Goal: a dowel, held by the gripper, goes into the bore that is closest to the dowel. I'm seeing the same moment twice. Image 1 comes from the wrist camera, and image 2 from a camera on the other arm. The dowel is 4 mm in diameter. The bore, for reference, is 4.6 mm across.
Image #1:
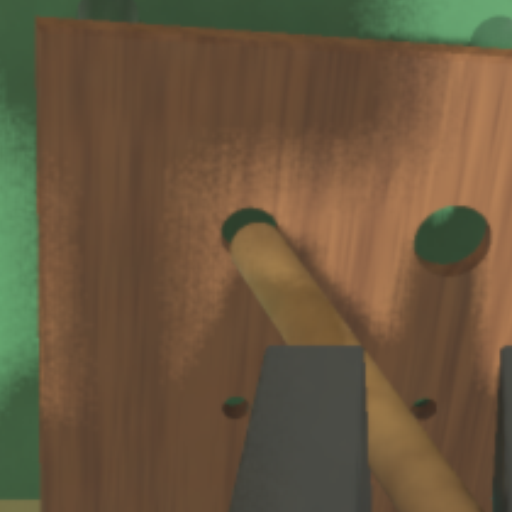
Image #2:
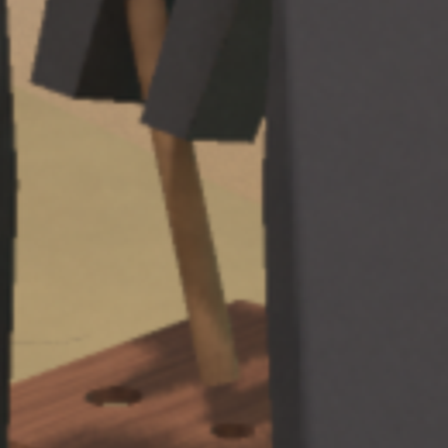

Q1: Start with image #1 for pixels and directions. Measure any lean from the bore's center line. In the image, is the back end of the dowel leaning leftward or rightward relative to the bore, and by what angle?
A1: Rightward, 12°
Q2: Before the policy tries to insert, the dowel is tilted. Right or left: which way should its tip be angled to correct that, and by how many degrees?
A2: Right, 12 degrees
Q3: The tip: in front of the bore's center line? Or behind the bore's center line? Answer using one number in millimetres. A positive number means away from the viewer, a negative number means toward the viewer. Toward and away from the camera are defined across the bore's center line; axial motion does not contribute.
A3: -2.2
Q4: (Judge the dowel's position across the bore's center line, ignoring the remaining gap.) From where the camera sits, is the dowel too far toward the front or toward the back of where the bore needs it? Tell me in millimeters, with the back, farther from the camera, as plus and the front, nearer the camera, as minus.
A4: -2.2 mm
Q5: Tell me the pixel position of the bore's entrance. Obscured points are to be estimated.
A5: [250, 234]
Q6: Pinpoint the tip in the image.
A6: [256, 247]
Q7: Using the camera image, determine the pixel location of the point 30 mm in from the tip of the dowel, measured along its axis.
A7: [413, 472]
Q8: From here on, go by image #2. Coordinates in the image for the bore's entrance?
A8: [232, 431]
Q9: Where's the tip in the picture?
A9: [221, 379]
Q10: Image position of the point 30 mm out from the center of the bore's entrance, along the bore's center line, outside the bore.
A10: [230, 146]
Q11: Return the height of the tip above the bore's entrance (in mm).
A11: 6.2 mm
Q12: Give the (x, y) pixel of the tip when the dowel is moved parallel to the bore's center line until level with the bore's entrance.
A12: [221, 437]
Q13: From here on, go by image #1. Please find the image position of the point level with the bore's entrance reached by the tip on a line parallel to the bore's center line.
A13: [247, 208]
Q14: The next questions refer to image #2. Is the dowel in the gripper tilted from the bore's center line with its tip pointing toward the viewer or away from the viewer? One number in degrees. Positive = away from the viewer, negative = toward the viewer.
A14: -6
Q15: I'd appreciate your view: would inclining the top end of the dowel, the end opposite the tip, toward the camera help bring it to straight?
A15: Yes
